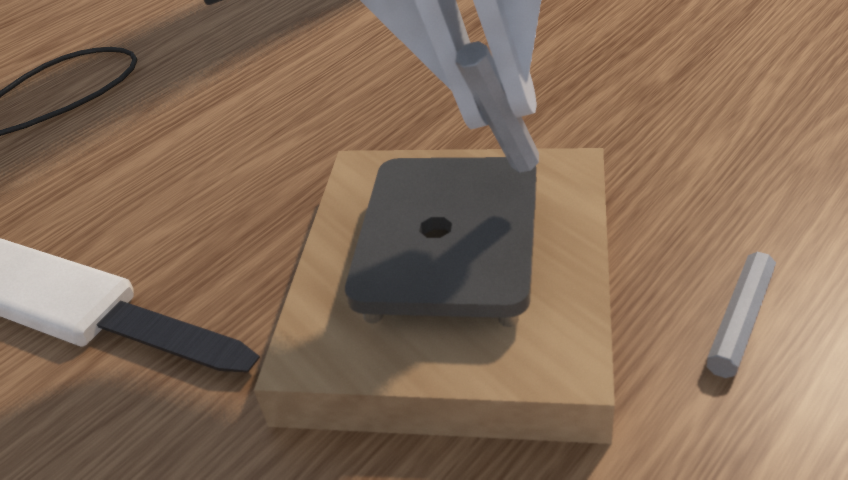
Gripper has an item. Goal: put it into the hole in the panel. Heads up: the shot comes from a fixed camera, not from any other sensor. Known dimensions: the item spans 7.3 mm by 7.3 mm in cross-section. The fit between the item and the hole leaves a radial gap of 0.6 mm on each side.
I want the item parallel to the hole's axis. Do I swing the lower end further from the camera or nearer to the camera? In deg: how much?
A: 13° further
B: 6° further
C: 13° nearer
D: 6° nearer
C
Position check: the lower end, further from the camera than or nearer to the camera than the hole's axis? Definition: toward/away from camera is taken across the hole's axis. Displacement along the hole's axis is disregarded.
Further
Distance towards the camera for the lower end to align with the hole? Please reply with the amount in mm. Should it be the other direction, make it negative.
9
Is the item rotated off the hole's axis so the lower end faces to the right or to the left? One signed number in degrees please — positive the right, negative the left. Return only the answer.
17
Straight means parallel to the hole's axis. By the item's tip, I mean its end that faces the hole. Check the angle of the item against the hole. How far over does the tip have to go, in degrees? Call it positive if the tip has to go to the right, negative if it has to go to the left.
-17°
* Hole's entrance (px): (435, 227)
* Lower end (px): (525, 160)
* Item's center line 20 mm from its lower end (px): (500, 111)
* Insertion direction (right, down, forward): [0.11, 0.74, 0.66]
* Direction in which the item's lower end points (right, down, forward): [0.40, 0.52, 0.76]
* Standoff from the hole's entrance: 13 mm
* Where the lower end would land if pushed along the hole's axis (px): (526, 198)
